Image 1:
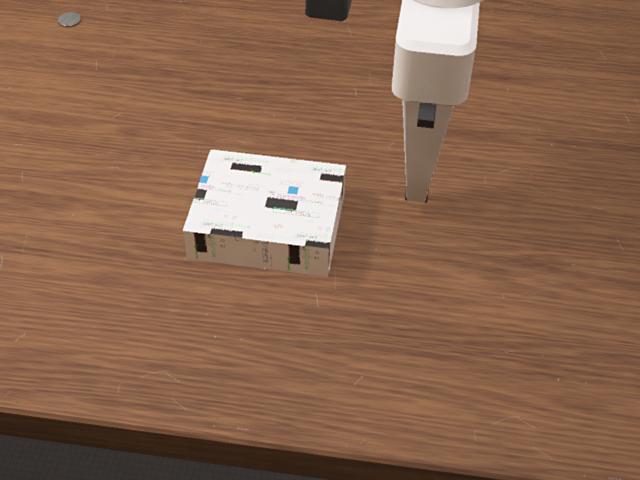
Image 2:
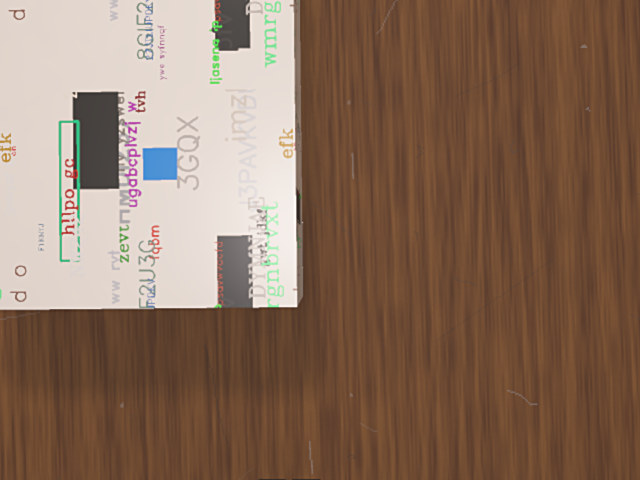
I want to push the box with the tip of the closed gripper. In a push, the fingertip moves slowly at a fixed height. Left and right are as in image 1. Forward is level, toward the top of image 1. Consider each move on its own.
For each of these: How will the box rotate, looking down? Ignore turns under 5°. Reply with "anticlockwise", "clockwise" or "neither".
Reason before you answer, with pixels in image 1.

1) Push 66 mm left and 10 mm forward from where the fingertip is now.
Center of mass: (267, 211)
Path: (416, 193) to (314, 181)
Looking along the push, its line passes 33 mm right of the center of mass.
Pushing on the right turns it counterclockwise.
Answer: anticlockwise

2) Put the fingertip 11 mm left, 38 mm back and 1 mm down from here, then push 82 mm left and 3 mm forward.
Center of mass: (267, 211)
Path: (403, 238) to (272, 233)
Looking along the push, its line passes 16 mm left of the center of mass.
Pushing on the left turns it clockwise.
Answer: clockwise

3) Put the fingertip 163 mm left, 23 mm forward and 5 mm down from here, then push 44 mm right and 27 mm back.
Center of mass: (267, 211)
Path: (169, 172) to (233, 201)
The line of the push goes through the center of mass.
That leaves almost no lever to turn it.
Answer: neither
